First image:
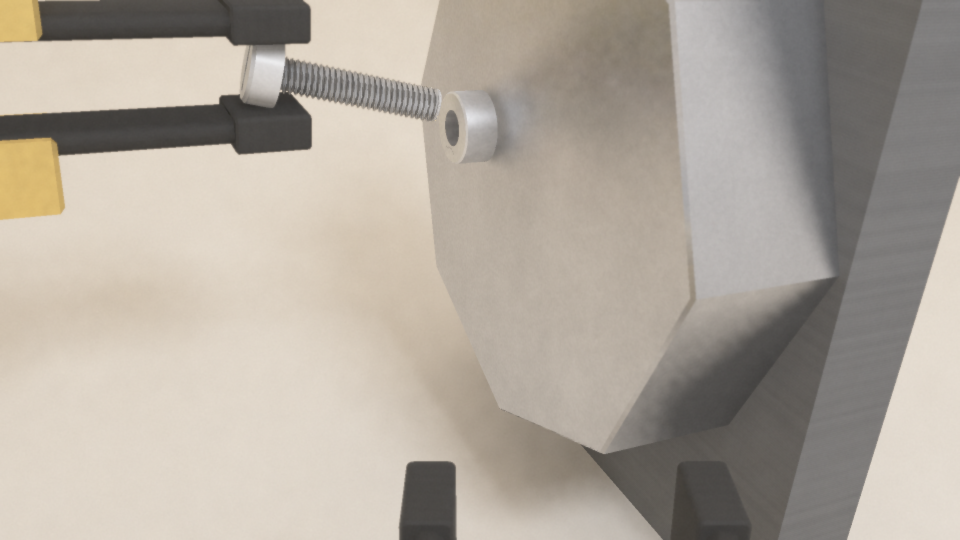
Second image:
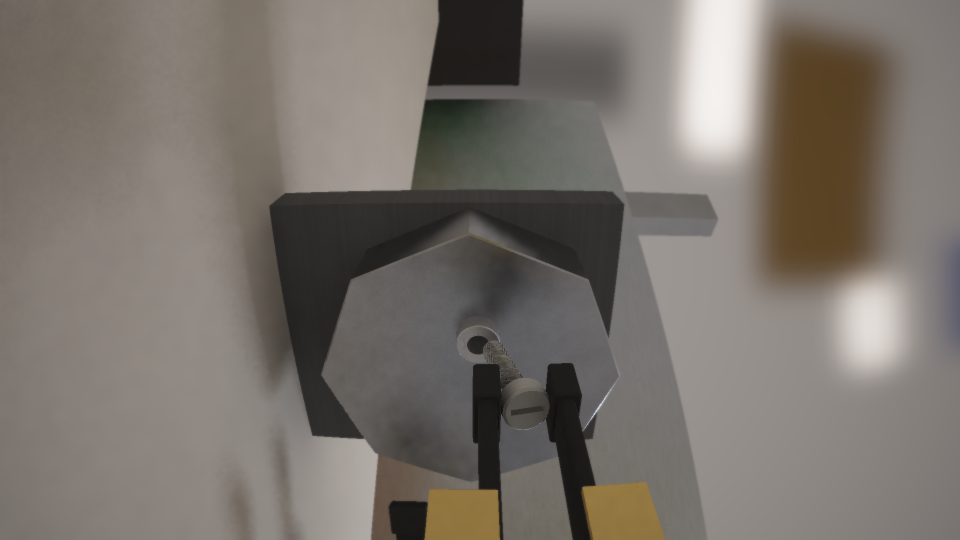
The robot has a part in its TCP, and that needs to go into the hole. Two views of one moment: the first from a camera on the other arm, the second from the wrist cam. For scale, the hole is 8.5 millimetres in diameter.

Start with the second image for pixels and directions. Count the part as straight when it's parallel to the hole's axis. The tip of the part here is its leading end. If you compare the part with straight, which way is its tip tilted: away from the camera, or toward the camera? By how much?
Away from the camera, 7 degrees
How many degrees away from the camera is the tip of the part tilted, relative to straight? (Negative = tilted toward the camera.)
7°
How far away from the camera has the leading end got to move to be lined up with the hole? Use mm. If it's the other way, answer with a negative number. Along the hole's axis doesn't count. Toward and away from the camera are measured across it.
0.5
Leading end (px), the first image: (435, 105)
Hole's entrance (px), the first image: (452, 128)
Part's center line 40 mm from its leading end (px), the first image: (261, 70)
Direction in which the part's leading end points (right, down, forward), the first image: [0.92, 0.12, 0.38]
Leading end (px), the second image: (492, 349)
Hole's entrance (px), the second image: (478, 345)
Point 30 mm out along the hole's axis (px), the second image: (478, 393)
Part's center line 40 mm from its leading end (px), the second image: (524, 404)
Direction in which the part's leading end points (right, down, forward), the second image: [-0.22, -0.27, 0.94]
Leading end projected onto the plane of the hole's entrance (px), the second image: (492, 343)
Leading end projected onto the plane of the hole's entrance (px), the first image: (452, 104)
